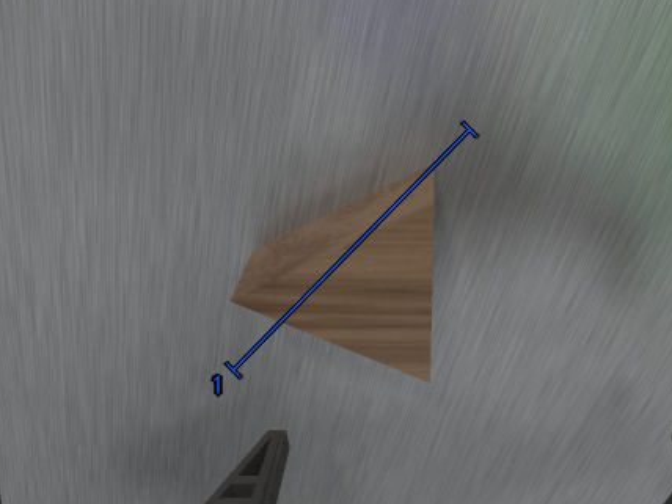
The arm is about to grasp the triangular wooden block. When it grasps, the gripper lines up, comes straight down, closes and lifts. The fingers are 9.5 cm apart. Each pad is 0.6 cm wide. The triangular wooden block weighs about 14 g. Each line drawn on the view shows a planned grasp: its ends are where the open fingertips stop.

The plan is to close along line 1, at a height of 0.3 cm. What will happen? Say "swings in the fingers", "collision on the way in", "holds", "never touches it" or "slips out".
holds
